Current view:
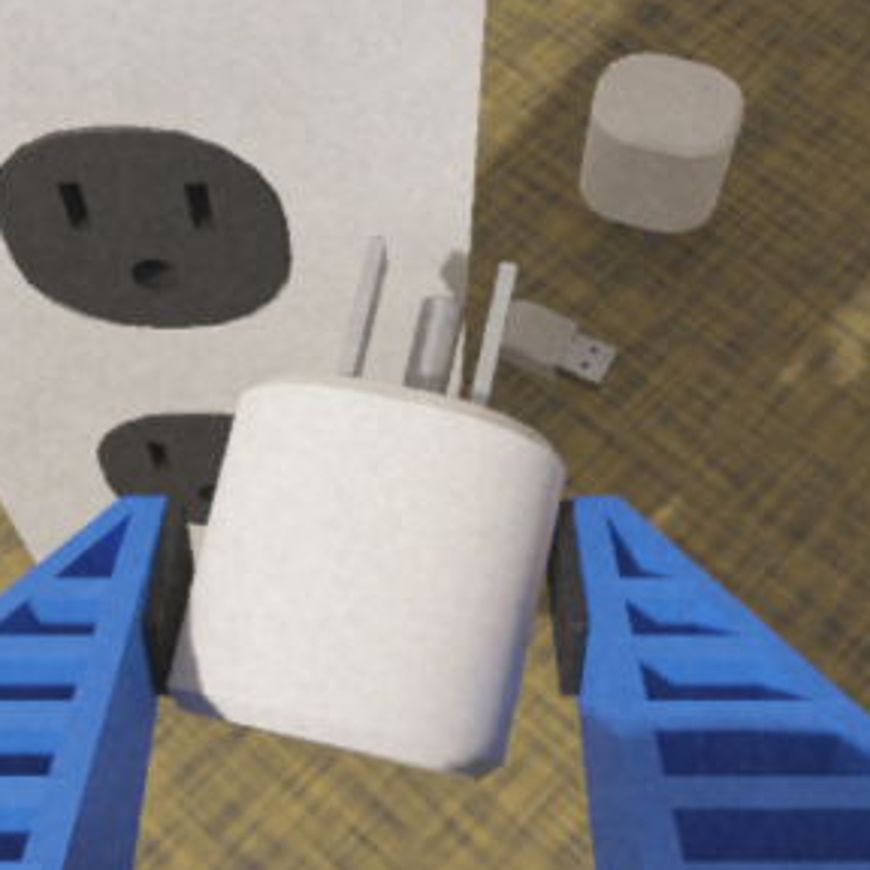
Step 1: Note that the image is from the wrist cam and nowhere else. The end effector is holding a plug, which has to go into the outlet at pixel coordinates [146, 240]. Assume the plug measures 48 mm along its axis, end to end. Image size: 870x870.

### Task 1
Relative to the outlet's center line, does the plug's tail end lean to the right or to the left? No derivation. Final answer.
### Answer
Left
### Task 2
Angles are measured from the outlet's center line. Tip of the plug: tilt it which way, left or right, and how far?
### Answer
11° to the left
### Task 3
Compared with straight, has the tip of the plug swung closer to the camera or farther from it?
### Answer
closer
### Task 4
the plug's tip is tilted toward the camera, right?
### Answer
yes
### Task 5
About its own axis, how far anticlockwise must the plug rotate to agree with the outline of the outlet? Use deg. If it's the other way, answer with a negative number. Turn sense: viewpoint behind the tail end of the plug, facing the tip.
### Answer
0
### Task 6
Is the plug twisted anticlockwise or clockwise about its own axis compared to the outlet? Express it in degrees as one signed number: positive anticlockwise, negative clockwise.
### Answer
0
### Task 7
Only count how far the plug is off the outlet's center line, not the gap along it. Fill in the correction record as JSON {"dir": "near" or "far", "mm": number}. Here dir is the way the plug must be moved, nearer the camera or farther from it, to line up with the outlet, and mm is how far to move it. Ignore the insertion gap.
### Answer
{"dir": "far", "mm": 7.2}
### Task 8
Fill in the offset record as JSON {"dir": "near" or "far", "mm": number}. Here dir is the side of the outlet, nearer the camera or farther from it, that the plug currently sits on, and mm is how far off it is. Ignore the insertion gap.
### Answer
{"dir": "near", "mm": 7.2}
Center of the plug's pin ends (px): (444, 281)
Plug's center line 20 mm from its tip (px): (400, 470)
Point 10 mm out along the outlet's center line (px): (138, 317)
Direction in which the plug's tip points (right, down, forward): [0.22, -0.96, 0.16]
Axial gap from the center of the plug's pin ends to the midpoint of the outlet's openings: 8.3 mm
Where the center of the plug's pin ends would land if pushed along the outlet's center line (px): (443, 216)
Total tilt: 21°
